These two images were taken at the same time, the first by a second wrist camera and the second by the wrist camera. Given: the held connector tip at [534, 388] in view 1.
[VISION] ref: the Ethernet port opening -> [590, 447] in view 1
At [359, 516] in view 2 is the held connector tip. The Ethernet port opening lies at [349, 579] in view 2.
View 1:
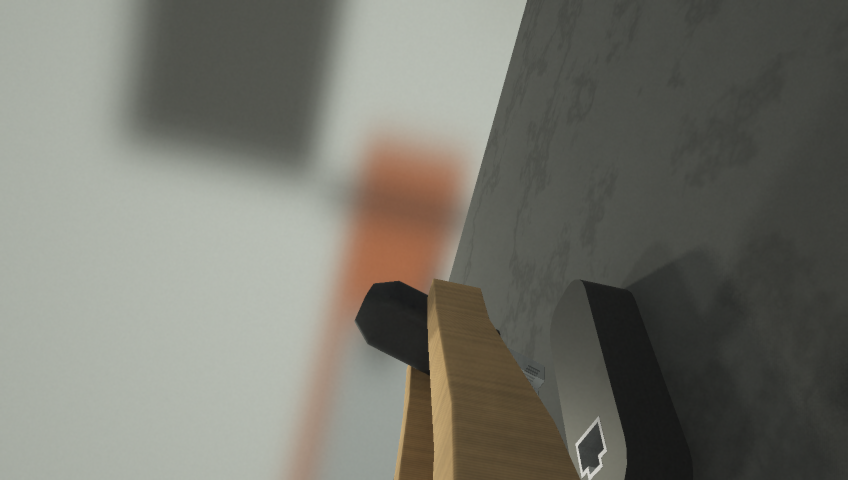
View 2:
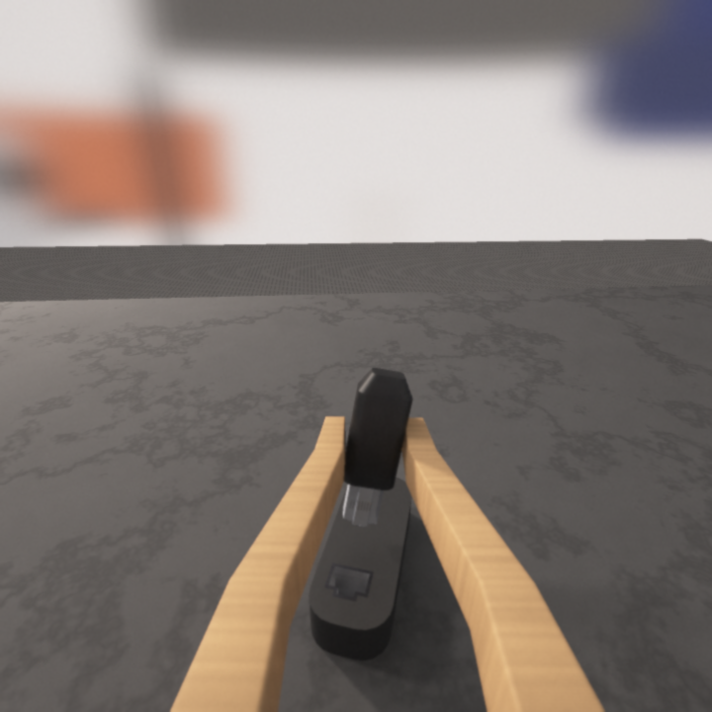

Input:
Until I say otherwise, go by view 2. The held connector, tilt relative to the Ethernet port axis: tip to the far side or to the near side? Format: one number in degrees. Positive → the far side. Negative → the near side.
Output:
-13

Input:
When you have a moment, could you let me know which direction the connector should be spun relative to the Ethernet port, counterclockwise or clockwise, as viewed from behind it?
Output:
Clockwise

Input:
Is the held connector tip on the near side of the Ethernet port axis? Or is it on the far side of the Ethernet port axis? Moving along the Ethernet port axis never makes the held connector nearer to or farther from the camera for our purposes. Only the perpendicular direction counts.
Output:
Far side

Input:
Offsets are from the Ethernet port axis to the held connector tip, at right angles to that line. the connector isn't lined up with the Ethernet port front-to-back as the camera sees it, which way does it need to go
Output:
forward, toward the camera

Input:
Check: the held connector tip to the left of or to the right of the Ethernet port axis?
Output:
Right

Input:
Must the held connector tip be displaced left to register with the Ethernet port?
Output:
Yes

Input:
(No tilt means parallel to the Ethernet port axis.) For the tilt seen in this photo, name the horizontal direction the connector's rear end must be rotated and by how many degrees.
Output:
Left, 9°

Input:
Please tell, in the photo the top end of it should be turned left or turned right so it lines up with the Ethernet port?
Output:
left
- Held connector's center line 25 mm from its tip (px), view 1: [453, 347]
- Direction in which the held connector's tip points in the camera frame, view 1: [0.90, 0.44, -0.03]
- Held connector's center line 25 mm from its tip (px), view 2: [372, 451]
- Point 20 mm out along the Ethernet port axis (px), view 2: [349, 537]
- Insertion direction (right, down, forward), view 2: [-0.01, 0.89, 0.45]
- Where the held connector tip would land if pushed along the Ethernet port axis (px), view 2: [359, 542]
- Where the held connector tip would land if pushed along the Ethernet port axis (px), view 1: [579, 396]
